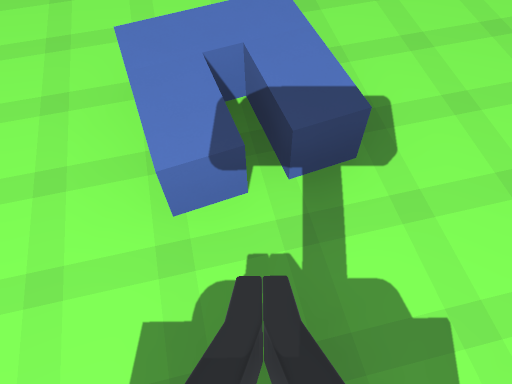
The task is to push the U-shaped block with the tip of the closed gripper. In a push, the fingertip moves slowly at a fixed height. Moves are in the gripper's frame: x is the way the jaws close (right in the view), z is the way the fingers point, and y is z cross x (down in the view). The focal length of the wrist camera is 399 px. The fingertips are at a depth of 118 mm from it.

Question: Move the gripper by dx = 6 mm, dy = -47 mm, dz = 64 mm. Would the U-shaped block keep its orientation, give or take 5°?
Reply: No

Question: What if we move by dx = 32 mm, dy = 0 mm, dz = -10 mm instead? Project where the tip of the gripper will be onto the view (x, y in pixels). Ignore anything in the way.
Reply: [382, 317]
